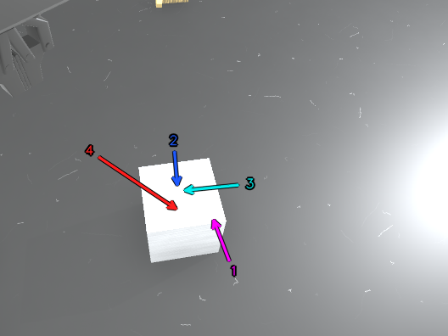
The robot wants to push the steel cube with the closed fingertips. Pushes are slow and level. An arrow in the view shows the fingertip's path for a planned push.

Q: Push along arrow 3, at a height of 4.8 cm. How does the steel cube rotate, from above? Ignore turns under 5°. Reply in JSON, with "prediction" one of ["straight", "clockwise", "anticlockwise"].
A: {"prediction": "anticlockwise"}
